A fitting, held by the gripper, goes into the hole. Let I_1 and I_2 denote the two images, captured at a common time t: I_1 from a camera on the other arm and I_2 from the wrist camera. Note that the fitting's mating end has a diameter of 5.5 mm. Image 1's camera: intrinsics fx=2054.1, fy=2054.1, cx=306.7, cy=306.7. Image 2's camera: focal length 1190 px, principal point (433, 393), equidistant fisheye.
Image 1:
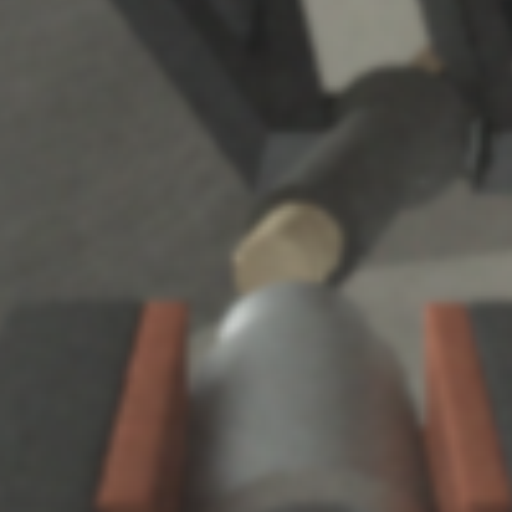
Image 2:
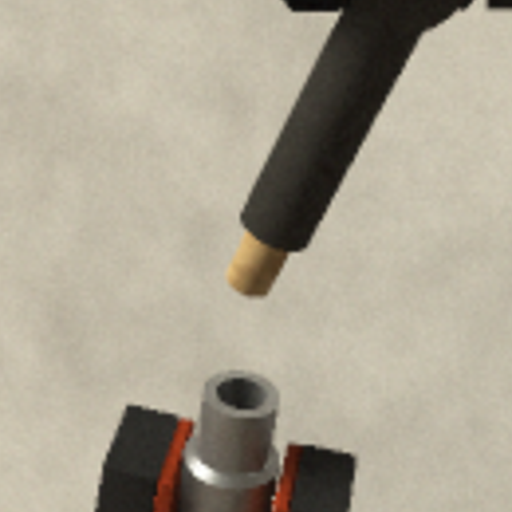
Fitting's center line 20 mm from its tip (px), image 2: (319, 141)
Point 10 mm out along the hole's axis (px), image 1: (295, 305)
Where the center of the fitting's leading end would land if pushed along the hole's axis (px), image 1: (275, 351)
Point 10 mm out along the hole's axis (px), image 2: (252, 326)
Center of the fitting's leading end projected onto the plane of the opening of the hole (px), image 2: (230, 393)

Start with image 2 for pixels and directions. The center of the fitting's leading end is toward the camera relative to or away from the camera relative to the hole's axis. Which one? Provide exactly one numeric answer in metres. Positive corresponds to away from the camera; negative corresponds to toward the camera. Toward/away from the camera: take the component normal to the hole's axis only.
-0.0002
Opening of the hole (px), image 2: (241, 393)
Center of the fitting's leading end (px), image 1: (273, 273)
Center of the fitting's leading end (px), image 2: (247, 283)
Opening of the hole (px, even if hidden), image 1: (298, 357)
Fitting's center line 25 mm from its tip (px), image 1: (353, 184)
